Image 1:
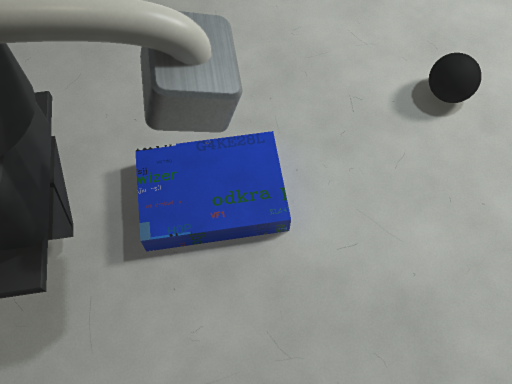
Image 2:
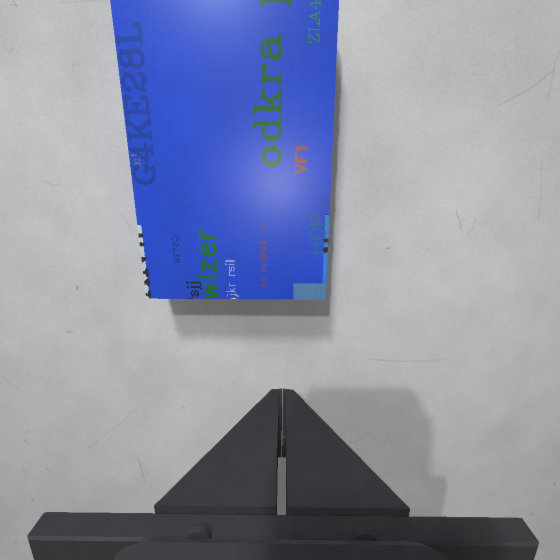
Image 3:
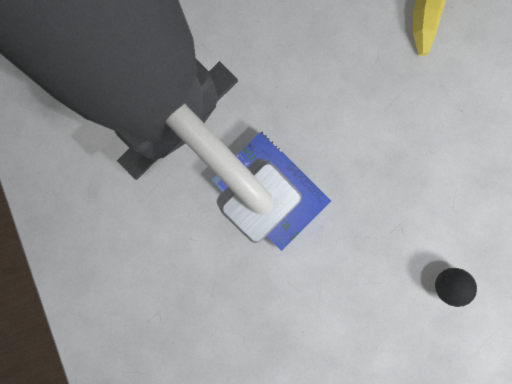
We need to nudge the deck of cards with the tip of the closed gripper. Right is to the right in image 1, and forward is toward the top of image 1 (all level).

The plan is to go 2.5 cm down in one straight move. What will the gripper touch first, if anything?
The table
